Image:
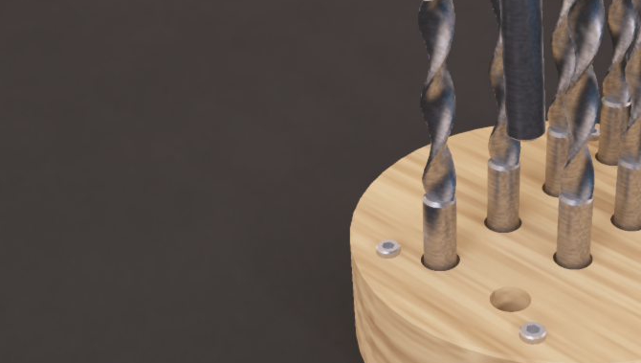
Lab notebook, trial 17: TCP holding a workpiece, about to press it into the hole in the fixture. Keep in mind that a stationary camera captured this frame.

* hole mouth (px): (510, 299)
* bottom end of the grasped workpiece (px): (526, 134)
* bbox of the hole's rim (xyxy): [489, 286, 531, 312]
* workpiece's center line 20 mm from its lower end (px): (521, 31)
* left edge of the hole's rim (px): (489, 298)
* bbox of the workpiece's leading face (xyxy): [510, 126, 541, 141]
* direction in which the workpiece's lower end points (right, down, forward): [0.09, 0.87, 0.49]
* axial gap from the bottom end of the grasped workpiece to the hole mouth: 41 mm
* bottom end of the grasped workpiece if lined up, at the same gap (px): (514, 119)
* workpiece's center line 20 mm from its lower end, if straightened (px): (528, 31)
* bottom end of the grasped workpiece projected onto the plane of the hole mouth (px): (520, 316)
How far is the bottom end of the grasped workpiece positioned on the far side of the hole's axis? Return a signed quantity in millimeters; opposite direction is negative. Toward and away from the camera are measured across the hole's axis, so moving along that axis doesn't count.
-6
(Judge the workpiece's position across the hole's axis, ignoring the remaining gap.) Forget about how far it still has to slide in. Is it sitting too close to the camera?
Yes
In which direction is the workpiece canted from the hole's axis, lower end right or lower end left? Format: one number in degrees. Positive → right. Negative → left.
3.4
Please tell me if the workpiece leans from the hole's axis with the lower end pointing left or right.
right
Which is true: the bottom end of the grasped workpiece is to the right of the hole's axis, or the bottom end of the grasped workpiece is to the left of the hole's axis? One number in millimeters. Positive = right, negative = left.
2
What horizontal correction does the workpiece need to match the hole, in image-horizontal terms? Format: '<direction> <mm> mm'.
left 2 mm
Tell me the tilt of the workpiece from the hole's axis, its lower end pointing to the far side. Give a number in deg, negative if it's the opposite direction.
-0.5
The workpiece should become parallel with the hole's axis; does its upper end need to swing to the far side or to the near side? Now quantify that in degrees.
near side, 0.5 degrees
